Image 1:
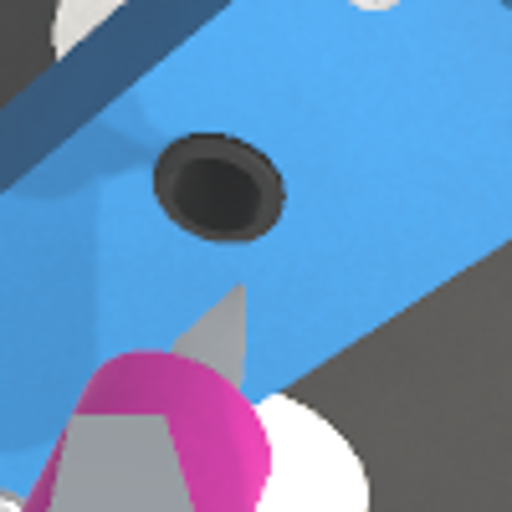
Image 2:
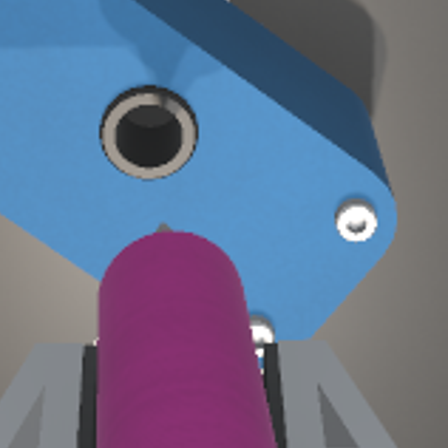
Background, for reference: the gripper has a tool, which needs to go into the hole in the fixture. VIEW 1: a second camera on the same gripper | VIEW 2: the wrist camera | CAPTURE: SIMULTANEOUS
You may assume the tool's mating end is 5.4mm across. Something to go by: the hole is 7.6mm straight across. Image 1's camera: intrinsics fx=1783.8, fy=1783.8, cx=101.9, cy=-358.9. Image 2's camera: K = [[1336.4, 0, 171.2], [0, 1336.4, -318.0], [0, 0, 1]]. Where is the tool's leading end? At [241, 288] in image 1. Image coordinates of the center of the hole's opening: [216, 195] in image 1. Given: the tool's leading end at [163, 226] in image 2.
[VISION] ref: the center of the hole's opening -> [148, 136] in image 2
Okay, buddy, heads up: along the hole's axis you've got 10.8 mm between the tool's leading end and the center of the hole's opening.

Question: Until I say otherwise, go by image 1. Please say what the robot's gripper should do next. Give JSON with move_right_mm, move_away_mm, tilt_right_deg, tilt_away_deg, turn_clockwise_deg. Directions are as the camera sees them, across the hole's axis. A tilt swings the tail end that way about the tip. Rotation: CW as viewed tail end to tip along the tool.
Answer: {"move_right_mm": -3.7, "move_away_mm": 2.2, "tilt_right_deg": 7, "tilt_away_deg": 2, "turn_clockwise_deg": 0}
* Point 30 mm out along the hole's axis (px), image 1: [127, 504]
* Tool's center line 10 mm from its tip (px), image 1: [199, 382]
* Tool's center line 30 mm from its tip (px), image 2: [181, 401]
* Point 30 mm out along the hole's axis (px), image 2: [144, 311]
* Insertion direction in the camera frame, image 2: [0.00, -0.18, 0.98]
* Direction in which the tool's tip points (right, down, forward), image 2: [-0.05, -0.06, 1.00]
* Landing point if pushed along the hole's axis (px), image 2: [163, 169]
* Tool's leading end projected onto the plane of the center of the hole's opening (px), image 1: [266, 190]
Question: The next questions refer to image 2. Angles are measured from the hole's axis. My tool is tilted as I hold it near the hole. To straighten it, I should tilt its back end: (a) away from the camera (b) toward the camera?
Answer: a
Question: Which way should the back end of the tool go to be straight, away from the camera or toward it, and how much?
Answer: Away from the camera, 7 degrees.
